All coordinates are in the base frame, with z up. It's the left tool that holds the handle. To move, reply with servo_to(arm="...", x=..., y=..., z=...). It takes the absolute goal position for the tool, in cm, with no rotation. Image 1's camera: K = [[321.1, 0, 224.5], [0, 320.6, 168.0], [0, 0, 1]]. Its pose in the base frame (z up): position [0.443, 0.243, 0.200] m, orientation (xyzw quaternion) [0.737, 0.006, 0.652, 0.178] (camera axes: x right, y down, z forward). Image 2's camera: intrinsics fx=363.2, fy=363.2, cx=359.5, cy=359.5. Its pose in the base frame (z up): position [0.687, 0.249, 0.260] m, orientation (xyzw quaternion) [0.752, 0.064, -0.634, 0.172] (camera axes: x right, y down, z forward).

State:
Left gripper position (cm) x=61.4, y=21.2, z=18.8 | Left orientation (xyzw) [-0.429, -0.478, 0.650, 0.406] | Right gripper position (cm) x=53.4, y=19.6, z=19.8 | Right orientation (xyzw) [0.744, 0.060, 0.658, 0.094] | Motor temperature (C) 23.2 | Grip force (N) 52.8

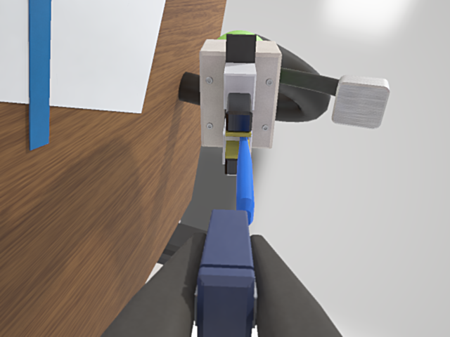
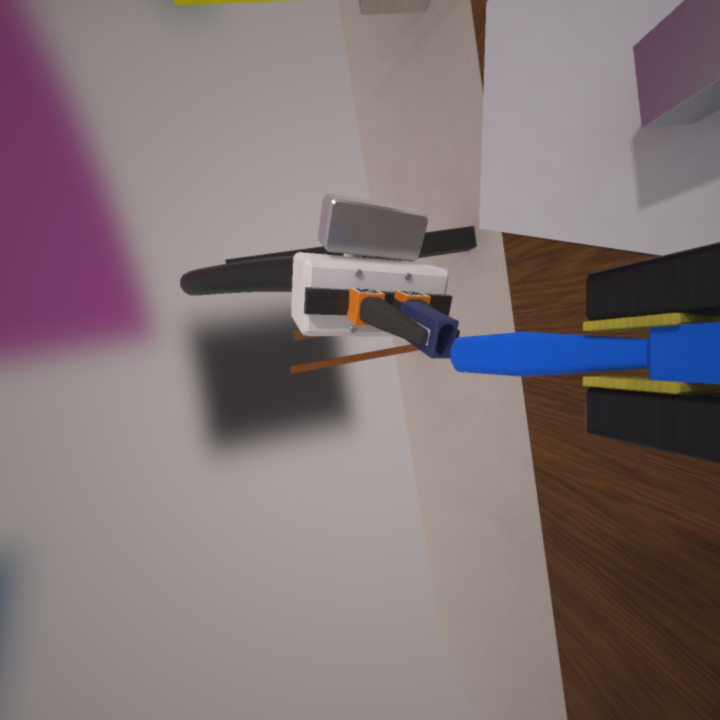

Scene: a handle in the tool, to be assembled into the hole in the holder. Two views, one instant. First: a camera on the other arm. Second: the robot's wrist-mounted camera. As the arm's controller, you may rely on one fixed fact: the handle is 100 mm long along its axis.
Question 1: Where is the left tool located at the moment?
x=61.4, y=21.2, z=18.8

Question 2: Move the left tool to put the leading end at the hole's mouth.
servo_to(arm="left", x=59.5, y=21.2, z=18.4)

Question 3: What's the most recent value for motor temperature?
23.2 C
